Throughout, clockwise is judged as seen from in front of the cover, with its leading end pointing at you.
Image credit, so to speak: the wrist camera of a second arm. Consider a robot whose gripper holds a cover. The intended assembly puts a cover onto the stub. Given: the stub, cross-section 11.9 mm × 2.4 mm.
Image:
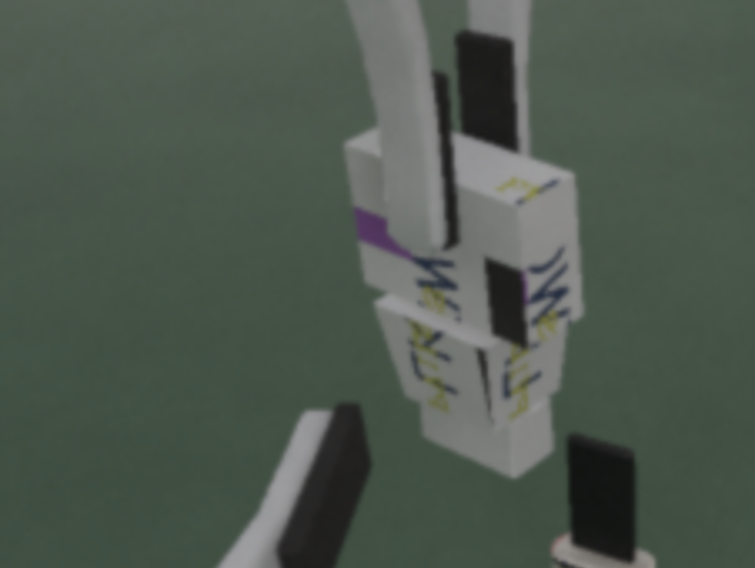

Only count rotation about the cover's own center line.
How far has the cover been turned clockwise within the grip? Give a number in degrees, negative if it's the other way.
-9
